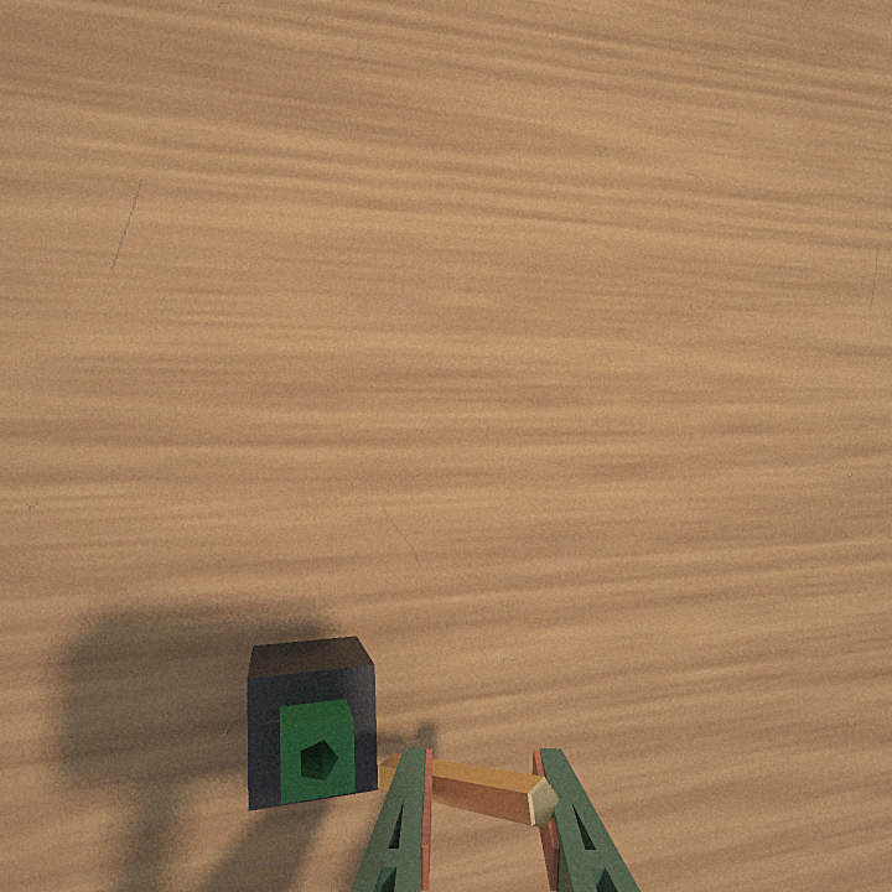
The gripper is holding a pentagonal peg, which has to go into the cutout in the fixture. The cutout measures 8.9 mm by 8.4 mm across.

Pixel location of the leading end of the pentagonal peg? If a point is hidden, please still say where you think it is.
(390,773)

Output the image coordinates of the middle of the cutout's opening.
(318,761)

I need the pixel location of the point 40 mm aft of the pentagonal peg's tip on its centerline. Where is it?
(527,801)

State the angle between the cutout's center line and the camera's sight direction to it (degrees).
21.4°

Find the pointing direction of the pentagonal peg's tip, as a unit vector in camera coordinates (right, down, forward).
[-0.64, 0.27, 0.72]

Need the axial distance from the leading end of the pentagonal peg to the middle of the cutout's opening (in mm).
10 mm

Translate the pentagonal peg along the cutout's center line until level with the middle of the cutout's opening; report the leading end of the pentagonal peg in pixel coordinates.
(383,755)

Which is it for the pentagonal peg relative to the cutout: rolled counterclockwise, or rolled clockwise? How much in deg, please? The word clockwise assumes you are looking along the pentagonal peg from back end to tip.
clockwise, 1.5°

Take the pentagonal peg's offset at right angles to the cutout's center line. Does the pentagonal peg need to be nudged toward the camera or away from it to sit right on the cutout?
Toward it

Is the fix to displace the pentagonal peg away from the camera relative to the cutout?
No

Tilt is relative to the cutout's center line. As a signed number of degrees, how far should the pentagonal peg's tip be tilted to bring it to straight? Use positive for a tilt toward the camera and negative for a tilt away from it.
+4.0°

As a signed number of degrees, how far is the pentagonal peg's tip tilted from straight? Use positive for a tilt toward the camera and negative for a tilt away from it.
-4.0°

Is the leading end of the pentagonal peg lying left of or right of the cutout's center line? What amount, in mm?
right, 14 mm

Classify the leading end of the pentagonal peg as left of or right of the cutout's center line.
right
